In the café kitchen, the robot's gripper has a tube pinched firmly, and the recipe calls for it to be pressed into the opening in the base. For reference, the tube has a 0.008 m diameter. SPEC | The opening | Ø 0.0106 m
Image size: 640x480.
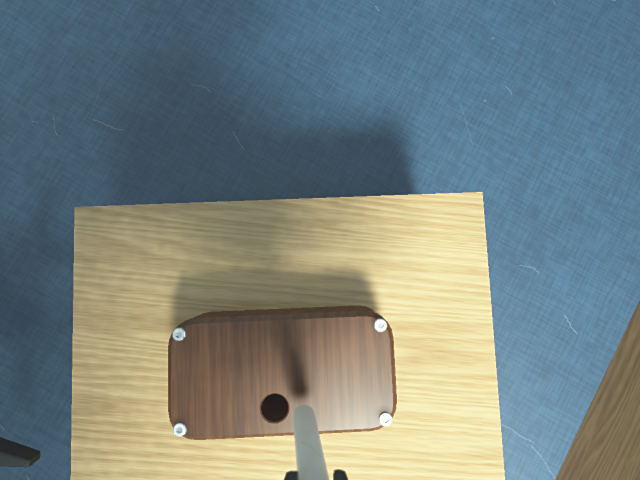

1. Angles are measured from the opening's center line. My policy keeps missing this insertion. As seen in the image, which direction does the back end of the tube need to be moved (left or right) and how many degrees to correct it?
Left, 5 degrees
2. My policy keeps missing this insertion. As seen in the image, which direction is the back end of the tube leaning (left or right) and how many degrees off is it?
Right, 5 degrees
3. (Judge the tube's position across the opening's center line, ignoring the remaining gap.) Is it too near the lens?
Yes
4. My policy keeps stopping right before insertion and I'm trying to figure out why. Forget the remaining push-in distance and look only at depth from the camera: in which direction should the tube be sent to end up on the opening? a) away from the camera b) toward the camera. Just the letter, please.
a
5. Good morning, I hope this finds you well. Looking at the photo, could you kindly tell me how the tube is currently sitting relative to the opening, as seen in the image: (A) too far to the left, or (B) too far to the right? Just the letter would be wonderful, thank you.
B
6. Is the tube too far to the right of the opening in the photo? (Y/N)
Y
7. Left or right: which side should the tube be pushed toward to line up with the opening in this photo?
left
